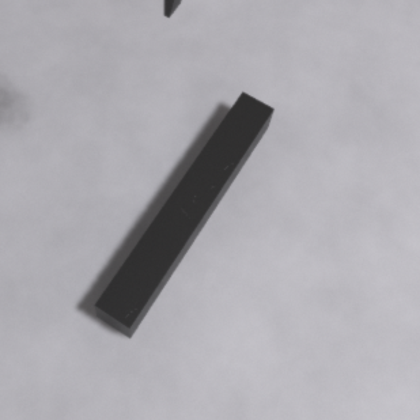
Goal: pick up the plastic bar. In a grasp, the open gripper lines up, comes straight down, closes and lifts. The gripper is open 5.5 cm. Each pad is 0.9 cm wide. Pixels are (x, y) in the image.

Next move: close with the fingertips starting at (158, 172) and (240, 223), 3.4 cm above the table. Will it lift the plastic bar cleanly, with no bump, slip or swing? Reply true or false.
false
